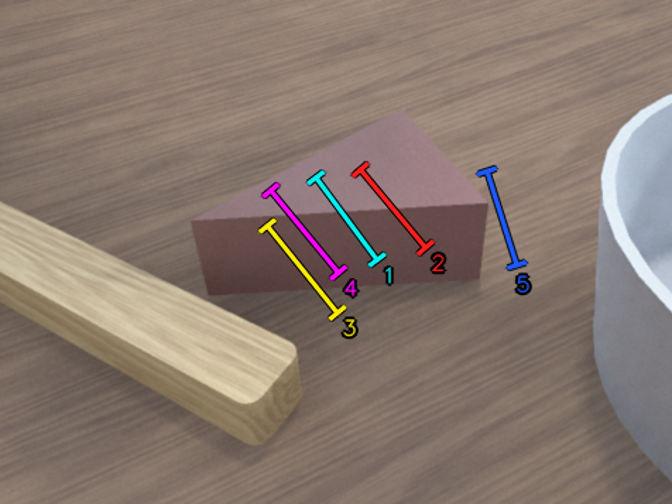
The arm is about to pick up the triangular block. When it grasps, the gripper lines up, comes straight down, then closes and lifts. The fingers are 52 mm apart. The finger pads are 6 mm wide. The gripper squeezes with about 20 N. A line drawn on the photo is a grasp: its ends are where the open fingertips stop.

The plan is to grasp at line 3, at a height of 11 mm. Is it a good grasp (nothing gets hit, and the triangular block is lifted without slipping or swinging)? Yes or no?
Yes
